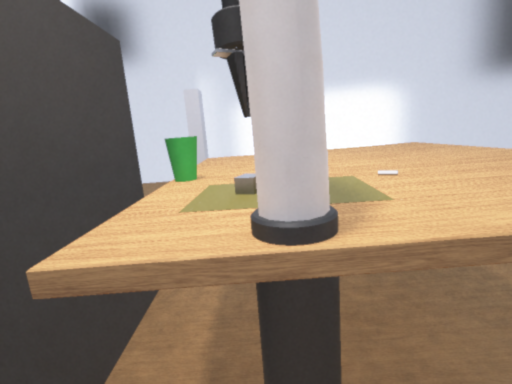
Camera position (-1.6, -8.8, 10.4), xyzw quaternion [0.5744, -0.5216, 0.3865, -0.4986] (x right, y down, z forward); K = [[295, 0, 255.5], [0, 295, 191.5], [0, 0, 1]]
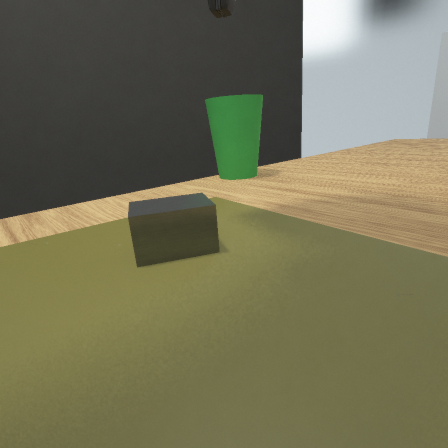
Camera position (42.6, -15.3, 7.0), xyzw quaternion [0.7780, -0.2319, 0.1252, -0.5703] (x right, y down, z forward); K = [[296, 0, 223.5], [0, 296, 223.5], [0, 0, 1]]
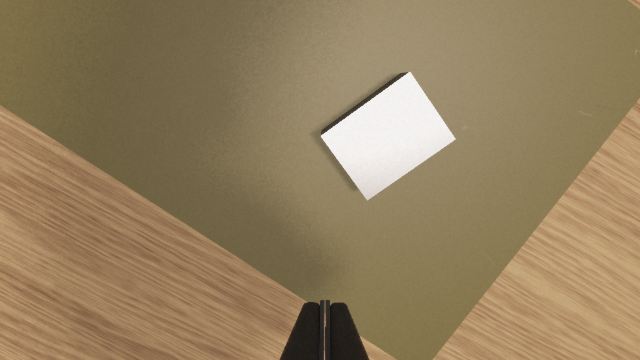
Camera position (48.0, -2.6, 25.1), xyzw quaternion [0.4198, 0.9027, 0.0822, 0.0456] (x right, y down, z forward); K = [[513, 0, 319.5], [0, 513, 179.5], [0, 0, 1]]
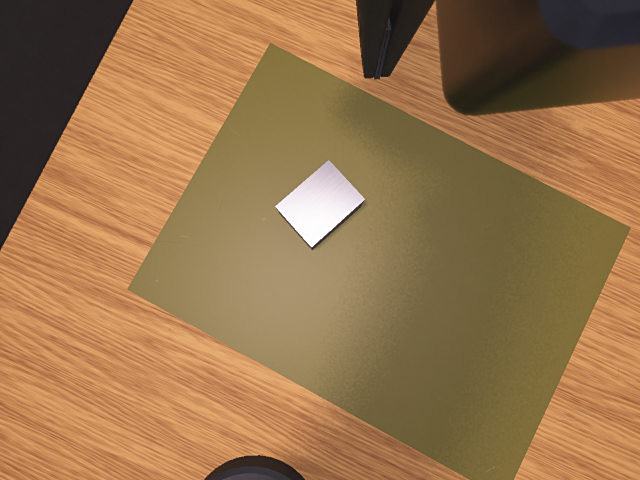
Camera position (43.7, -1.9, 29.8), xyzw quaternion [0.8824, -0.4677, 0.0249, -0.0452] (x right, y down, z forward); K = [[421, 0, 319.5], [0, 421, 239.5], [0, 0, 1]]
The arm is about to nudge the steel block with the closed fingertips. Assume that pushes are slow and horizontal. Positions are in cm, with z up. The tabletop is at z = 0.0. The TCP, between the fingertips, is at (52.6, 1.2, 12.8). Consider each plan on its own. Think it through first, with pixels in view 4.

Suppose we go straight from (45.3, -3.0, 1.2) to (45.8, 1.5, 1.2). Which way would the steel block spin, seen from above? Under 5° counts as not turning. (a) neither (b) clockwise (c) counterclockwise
Center of mass: (320, 206)
Path: (345, 273) to (294, 230)
Looking along the push, its line passes 2.4 cm left of the center of mass.
Pushing on the left turns it clockwise.
Answer: b

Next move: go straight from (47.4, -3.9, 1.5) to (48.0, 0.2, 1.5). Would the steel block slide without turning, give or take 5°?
Center of mass: (320, 206)
Path: (374, 254) to (328, 213)
The line of the push goes through the center of mass.
That leaves almost no lever to turn it.
Answer: Yes.
